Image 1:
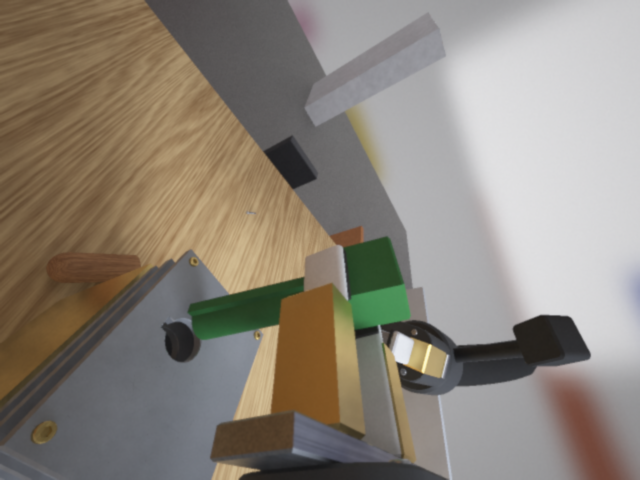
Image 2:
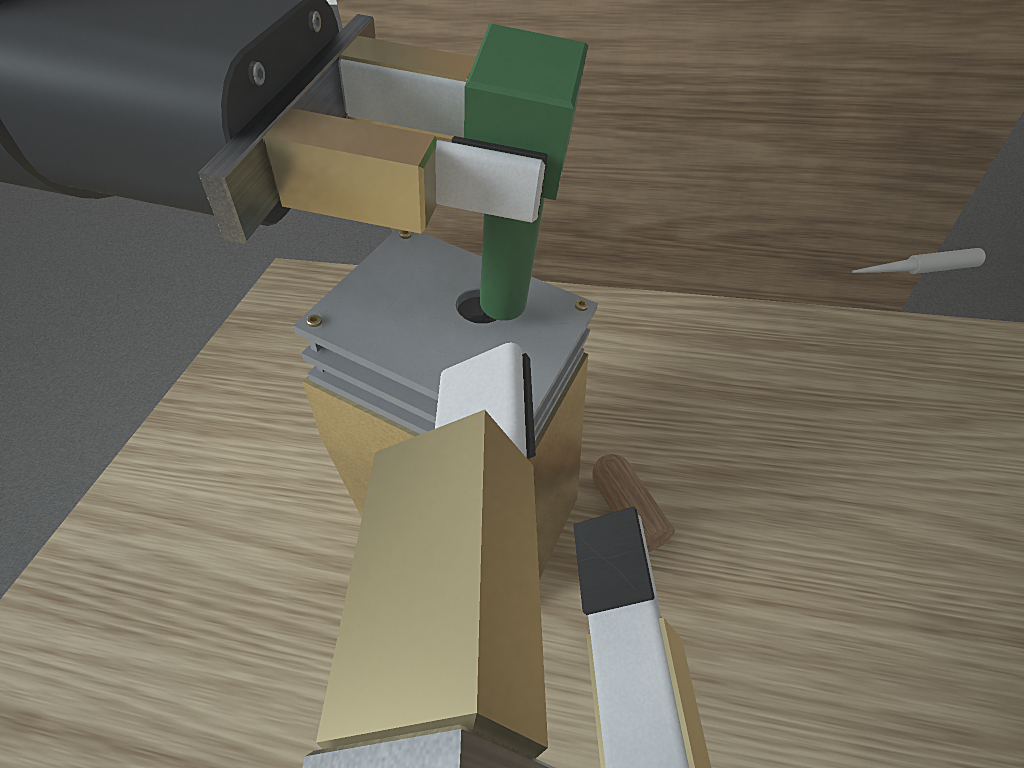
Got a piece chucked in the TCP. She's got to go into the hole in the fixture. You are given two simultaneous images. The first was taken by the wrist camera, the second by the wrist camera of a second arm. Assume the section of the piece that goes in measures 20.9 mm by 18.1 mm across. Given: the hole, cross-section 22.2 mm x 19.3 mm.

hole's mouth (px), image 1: (184, 339)
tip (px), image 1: (204, 320)
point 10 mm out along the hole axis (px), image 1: (200, 334)
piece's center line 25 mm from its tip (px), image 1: (250, 310)
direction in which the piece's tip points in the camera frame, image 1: [-0.95, 0.25, 0.20]
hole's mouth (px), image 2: (481, 305)
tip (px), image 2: (503, 301)
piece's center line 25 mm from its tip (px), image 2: (507, 258)
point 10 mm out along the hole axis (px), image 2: (482, 286)
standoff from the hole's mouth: 7 mm
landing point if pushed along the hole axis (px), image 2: (501, 313)
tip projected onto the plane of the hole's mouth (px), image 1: (193, 324)
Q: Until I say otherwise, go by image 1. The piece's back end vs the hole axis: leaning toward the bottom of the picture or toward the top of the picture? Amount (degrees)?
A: 6 deg down
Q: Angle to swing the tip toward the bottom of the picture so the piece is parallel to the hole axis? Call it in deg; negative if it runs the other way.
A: 6
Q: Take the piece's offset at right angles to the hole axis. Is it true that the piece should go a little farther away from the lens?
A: No
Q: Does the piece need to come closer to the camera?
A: Yes.
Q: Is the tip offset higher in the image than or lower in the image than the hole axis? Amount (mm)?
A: 5 mm higher
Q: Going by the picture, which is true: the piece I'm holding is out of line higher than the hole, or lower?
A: higher
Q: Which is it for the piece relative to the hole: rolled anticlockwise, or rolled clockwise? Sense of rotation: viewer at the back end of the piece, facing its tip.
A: anticlockwise
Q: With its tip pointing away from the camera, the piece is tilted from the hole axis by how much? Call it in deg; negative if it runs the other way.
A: -8
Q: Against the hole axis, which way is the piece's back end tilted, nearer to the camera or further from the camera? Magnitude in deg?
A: 8 deg further
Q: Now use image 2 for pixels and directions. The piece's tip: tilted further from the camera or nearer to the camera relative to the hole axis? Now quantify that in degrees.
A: 10 deg further
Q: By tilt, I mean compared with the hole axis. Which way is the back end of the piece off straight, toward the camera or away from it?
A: Toward the camera, by 10°.
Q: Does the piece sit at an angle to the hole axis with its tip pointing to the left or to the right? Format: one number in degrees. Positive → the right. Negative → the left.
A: 0
